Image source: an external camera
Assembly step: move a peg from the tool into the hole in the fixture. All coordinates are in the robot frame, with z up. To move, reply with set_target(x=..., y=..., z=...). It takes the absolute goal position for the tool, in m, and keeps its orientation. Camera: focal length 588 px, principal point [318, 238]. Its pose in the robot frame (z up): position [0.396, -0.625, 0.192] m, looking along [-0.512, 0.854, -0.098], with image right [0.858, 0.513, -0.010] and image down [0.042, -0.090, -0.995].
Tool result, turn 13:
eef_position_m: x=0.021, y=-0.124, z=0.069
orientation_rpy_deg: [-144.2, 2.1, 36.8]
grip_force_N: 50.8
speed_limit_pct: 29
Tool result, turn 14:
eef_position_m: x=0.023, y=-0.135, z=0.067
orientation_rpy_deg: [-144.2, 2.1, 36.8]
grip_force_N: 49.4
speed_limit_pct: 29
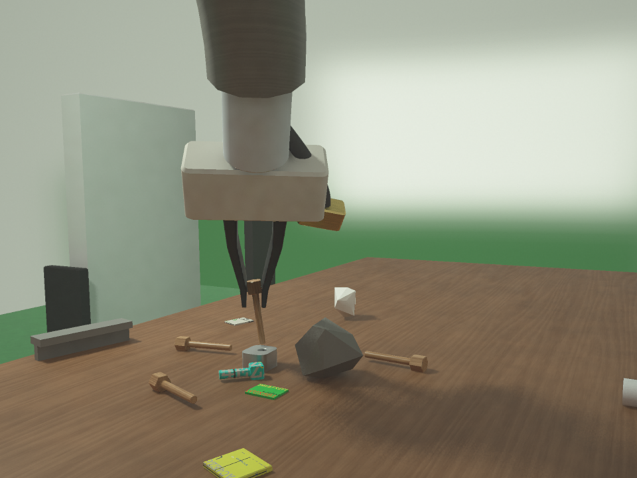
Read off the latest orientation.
[-144.2, 2.1, 36.8]

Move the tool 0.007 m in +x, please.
set_target(x=0.030, y=-0.135, z=0.067)
